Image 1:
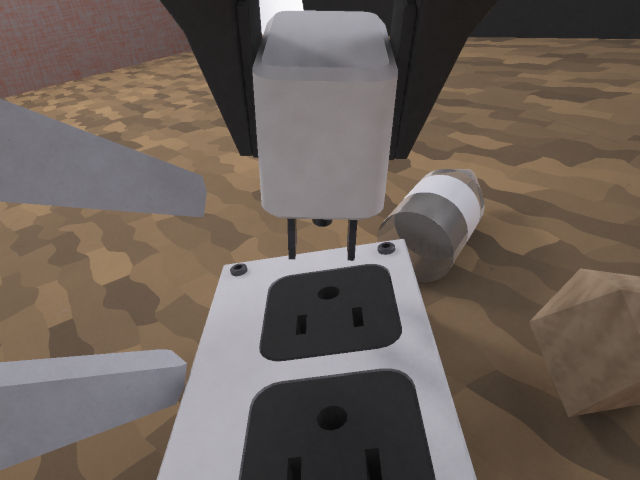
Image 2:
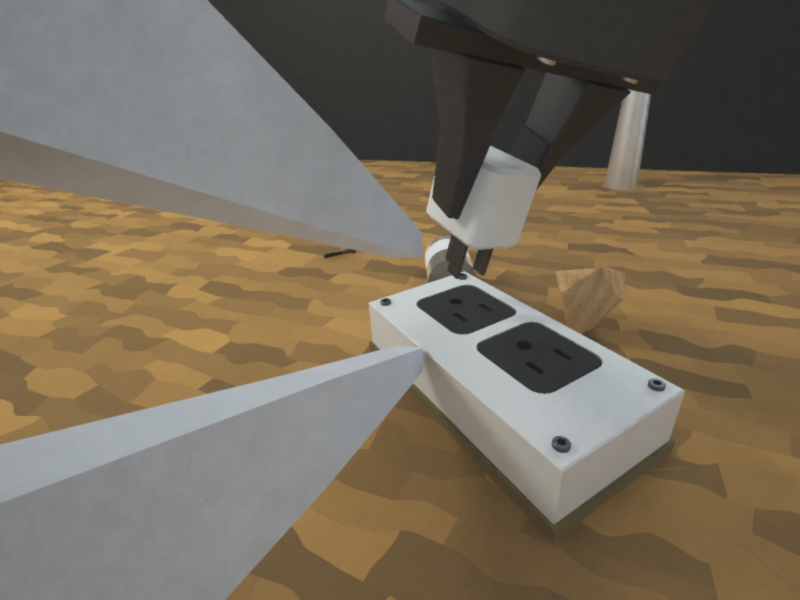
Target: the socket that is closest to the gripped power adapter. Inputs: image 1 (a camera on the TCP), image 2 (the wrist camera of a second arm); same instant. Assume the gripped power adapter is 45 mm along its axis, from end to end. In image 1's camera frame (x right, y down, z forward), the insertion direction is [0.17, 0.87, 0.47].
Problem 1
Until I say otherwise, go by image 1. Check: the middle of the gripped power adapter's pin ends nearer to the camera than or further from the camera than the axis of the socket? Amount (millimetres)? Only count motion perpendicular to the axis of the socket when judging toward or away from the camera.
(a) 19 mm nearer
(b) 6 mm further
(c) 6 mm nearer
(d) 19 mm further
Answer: b
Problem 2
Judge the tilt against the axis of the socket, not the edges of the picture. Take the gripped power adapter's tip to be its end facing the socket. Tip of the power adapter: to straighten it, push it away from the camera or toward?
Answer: Toward
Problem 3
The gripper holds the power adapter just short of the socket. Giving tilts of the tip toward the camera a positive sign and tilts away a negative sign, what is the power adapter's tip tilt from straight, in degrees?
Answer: -11°
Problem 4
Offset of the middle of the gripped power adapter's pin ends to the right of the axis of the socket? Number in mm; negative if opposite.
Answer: 1
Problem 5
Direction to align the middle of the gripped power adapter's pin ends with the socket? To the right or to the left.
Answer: Left
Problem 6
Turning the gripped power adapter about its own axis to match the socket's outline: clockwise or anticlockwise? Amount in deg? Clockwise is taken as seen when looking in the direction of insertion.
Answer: 2 degrees anticlockwise
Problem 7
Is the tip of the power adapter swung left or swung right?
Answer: It's swung left.
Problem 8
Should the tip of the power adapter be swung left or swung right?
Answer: It should be swung right.
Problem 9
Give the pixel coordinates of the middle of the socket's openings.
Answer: (329, 307)
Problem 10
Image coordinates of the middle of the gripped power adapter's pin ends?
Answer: (321, 237)
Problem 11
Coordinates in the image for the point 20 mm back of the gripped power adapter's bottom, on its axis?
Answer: (323, 160)
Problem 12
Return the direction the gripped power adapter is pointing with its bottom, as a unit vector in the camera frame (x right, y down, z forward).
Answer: [-0.01, 0.78, 0.62]
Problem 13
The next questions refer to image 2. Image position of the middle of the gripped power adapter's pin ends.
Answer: (458, 267)
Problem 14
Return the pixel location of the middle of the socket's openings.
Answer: (464, 307)
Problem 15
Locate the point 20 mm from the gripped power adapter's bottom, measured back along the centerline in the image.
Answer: (471, 221)
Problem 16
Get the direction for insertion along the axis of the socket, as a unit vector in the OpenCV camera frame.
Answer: [0.05, 0.88, 0.47]
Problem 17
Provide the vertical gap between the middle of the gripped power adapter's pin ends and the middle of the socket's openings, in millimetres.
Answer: 15
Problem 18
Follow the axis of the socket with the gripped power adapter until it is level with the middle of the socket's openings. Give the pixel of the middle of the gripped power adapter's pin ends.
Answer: (458, 301)
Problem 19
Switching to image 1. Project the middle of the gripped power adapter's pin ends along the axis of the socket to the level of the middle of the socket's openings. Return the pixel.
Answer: (332, 292)
